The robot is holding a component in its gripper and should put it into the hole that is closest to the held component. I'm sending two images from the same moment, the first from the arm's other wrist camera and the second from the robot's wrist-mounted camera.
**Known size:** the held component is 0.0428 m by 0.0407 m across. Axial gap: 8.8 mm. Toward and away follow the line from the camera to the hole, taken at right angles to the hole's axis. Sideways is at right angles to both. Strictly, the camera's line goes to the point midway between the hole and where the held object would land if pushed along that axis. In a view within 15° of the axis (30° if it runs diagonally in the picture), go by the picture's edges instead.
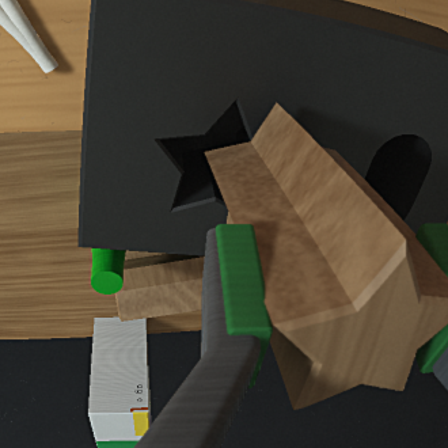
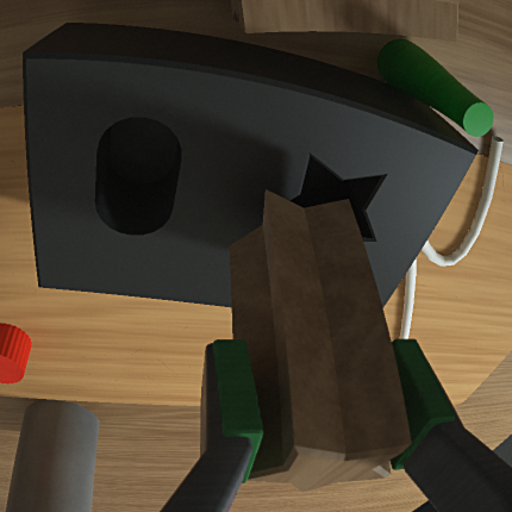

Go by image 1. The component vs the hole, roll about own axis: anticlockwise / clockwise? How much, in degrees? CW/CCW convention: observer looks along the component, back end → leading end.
7 degrees anticlockwise

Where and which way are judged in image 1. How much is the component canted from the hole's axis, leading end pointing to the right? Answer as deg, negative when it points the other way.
-4

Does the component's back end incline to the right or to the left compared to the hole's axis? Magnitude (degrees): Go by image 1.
4 degrees right

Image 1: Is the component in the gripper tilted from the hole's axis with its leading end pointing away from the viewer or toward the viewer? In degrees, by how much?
6 degrees away

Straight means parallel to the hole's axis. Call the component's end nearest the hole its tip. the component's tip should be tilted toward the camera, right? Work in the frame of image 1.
yes
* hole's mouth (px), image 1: (222, 166)
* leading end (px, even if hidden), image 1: (269, 169)
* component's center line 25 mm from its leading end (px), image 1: (293, 207)
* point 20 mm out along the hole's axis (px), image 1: (232, 201)
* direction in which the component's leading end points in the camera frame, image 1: [-0.08, -0.51, 0.85]
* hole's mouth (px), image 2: (329, 212)
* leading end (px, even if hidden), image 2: (294, 233)
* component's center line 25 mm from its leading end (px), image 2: (305, 292)
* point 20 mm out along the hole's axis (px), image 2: (344, 248)
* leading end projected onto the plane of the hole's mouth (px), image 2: (290, 218)
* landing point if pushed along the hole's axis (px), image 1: (263, 155)
